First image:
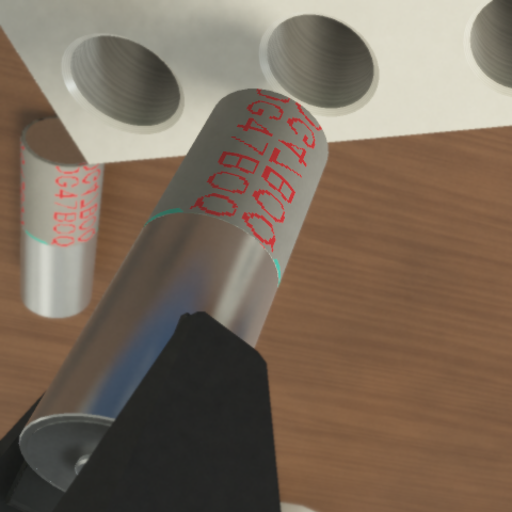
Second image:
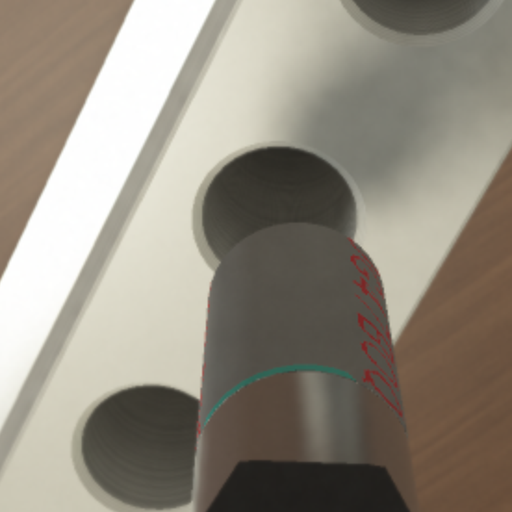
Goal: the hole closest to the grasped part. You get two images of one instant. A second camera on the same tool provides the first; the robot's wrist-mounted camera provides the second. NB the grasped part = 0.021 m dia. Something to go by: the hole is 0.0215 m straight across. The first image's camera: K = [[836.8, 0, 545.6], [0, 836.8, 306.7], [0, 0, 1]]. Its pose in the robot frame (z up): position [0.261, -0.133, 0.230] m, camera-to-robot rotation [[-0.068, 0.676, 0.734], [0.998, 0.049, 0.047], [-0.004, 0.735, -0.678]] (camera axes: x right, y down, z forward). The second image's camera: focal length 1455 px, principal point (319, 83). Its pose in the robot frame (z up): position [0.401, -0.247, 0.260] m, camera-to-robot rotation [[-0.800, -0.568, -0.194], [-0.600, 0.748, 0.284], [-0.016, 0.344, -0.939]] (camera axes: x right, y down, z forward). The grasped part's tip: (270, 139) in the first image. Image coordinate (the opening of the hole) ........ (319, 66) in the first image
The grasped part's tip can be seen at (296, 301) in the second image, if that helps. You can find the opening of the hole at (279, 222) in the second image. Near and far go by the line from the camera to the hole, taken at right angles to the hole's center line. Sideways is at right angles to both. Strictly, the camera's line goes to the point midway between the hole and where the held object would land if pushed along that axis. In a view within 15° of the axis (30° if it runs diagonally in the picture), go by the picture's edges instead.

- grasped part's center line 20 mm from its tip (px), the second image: (300, 390)
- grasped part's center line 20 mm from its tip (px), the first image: (236, 209)
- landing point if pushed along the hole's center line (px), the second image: (302, 207)
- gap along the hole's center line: 26.5 mm
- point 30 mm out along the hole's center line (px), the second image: (268, 333)
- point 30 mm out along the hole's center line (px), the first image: (288, 157)
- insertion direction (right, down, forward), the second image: [0.02, -0.34, 0.94]
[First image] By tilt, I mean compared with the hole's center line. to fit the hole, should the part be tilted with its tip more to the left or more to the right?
left
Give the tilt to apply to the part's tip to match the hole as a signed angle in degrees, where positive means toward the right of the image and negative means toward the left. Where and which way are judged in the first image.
-3°
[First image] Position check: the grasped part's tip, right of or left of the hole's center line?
left
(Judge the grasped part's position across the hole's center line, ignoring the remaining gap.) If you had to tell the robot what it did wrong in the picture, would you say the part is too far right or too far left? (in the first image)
I'd say it's too far left.
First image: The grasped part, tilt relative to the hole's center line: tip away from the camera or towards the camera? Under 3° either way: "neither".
neither
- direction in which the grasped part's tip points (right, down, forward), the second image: [-0.03, -0.33, 0.94]
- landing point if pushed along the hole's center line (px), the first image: (300, 60)
